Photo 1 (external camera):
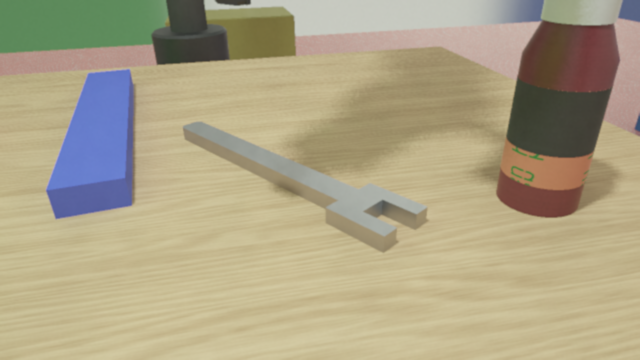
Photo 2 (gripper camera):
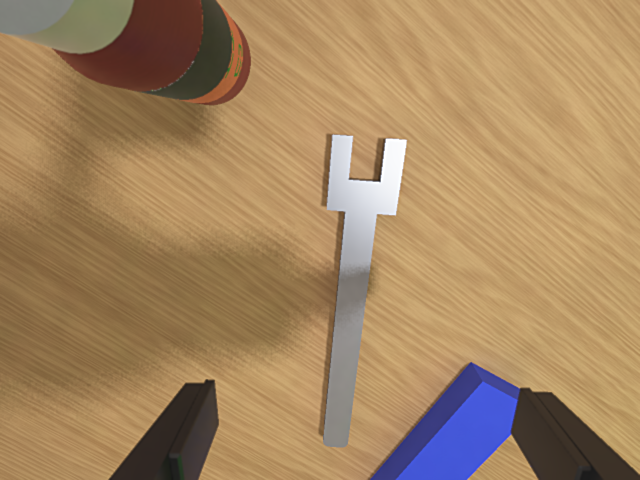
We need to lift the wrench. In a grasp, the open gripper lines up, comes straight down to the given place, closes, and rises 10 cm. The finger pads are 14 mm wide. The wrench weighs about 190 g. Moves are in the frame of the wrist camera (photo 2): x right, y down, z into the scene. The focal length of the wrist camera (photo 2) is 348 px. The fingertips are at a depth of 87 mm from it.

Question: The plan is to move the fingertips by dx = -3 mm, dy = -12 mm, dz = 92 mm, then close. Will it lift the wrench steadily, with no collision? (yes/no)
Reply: yes

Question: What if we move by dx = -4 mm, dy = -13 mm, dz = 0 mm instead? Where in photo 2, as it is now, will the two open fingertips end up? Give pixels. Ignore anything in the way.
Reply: (200, 350) and (496, 357)
